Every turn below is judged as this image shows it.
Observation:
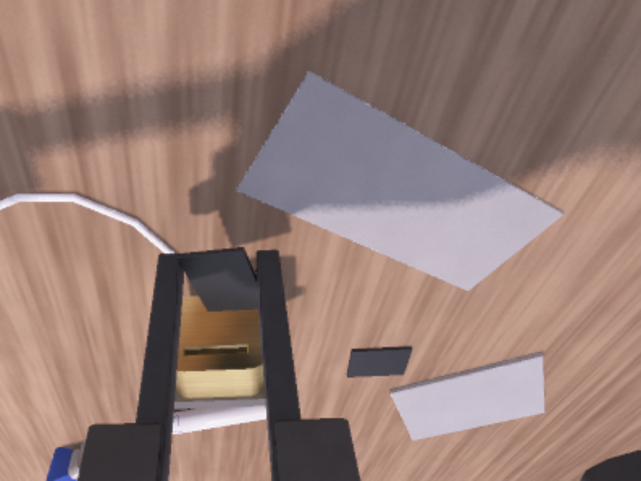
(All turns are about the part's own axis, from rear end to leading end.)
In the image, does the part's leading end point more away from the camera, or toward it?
Away

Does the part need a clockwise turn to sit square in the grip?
No
